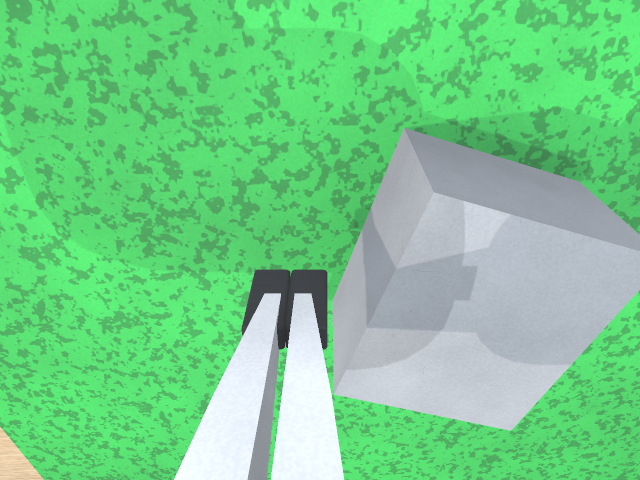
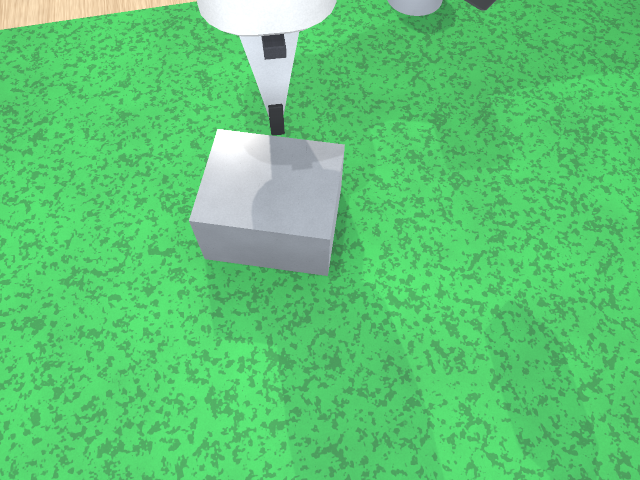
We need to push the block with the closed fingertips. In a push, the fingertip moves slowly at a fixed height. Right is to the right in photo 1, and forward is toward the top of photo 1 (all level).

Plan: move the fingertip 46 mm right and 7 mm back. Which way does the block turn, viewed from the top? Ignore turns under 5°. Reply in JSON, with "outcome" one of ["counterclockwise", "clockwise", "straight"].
{"outcome": "straight"}

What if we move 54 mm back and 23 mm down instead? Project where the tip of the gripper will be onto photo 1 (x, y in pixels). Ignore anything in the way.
(300, 349)
